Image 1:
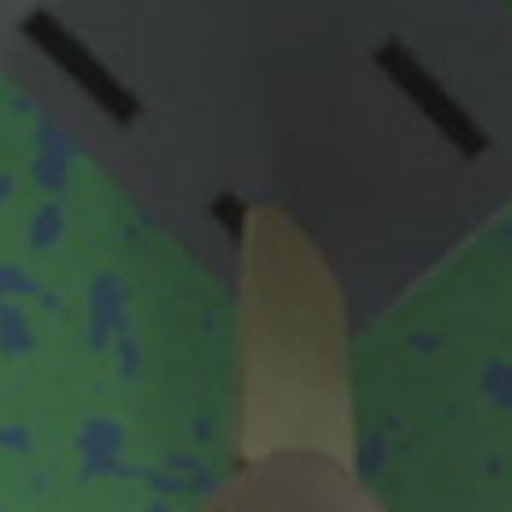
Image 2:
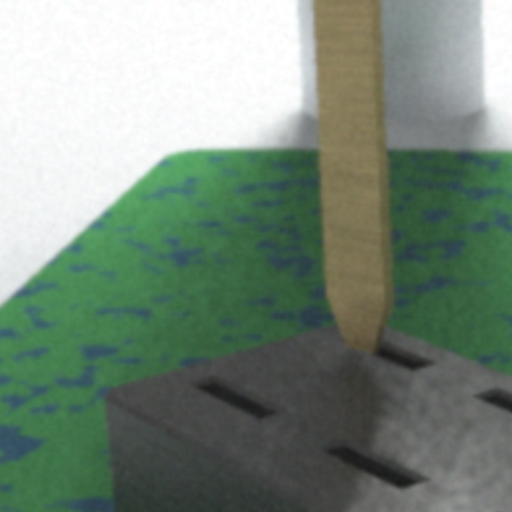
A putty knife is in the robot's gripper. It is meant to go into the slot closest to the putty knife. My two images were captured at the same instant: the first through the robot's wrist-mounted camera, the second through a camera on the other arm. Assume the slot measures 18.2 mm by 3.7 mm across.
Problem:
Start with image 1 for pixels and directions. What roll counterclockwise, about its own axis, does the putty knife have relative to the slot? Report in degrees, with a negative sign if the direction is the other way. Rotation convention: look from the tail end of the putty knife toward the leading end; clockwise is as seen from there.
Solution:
-2.8
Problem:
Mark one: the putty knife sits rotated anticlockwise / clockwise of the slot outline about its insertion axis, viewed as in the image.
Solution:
clockwise
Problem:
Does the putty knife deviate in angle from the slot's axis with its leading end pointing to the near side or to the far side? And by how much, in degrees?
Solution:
Near side, 8.4°
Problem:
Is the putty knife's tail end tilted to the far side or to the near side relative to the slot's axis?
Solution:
Far side
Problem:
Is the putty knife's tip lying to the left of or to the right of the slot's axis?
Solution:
Right
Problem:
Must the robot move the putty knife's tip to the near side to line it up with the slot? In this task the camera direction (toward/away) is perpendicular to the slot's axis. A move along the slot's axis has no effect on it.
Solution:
No
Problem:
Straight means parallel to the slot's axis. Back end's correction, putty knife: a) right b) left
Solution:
b
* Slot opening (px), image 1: (267, 251)
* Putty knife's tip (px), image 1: (295, 228)
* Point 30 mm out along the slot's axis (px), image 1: (255, 336)
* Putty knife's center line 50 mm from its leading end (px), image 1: (295, 457)
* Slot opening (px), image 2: (387, 351)
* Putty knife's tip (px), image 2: (361, 350)
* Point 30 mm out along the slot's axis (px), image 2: (380, 167)
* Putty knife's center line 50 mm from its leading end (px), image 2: (346, 25)
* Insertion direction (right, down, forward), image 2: [0.03, 0.94, 0.35]
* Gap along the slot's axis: 1.5 mm
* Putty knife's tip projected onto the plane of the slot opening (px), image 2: (361, 359)
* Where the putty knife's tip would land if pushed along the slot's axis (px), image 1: (295, 225)
